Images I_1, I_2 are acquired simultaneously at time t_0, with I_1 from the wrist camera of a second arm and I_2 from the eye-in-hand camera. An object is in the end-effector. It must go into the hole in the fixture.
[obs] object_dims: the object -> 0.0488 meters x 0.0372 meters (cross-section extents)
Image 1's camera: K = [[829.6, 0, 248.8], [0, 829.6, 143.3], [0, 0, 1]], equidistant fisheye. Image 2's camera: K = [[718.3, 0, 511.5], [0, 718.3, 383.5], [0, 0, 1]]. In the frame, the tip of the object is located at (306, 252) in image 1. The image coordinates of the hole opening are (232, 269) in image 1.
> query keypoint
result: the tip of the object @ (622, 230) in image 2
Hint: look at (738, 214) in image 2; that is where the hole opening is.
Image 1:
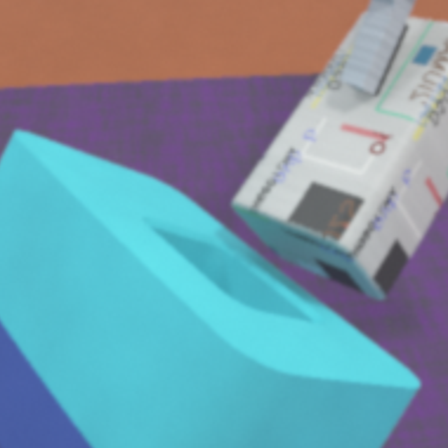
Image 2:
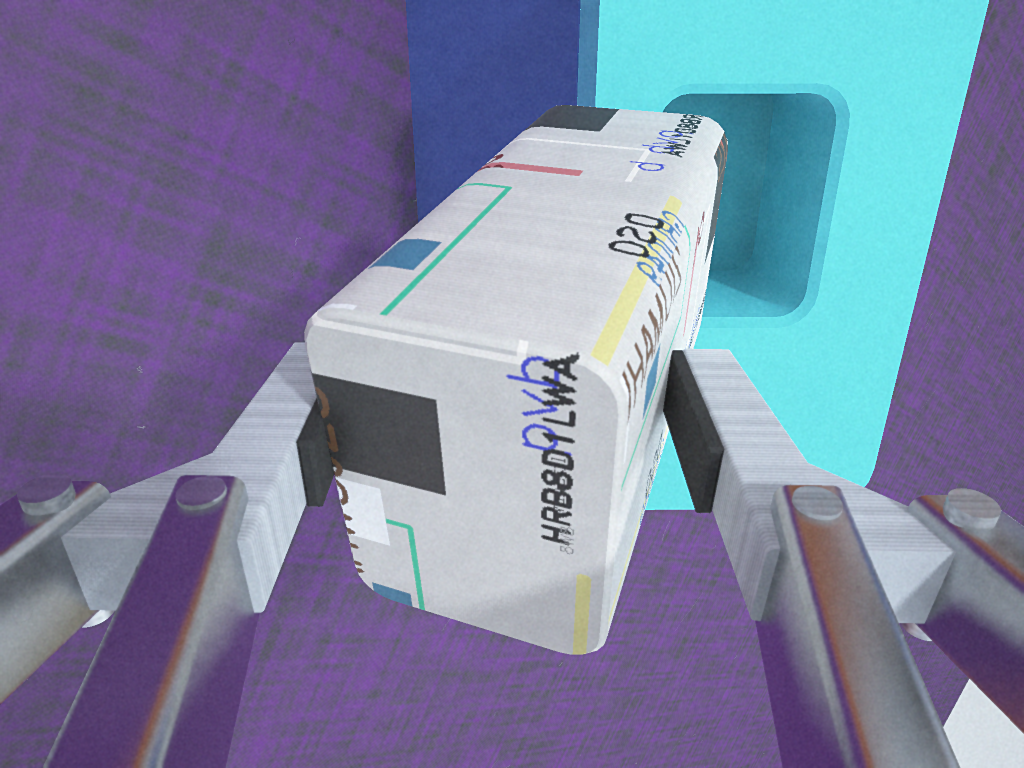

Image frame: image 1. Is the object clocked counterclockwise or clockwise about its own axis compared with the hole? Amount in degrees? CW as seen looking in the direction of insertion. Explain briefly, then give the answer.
Across its tip, its midline runs from (254, 231) to (365, 276)
Matched to the hole, that would run from (253, 230) to (366, 276)
So it's rolled about 1° clockwise
Answer: clockwise, 1°
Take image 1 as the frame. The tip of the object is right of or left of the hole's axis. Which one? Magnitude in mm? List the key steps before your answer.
Tip at (306, 252), hole at (232, 269)
Gap along the axis ≈ 11.3 mm
Pushed straight in, it lands at (289, 283)
Its miss has a component of 55.7 px right
Scale that way ≈ 3.34 px/mm
Offset = 55.7 / 3.34 = 16.7 mm
Answer: right, 16.7 mm
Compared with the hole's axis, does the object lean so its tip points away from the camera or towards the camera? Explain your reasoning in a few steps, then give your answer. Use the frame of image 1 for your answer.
If it were straight, the object would be seen about 81° from end-on
It's seen about 104° from end-on
Its back end leans 104 - 81 = 23° away from the camera, so its tip points towards the camera
Answer: towards
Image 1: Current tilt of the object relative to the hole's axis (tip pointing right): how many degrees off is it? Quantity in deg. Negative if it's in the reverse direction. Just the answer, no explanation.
-5
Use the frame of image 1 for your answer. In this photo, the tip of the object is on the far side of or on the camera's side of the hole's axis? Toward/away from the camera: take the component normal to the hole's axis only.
far side
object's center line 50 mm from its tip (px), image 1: (386, 127)
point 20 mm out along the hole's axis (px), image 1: (266, 209)
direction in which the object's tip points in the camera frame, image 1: [-0.55, 0.78, -0.31]
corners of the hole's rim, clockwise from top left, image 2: (662, 93), (845, 93), (804, 319), (644, 320)
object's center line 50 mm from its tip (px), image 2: (547, 358)
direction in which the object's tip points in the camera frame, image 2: [0.35, -0.56, 0.75]
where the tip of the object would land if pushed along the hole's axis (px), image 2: (615, 218)
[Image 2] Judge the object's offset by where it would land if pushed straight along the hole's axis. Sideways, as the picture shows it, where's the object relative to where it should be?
Too far left
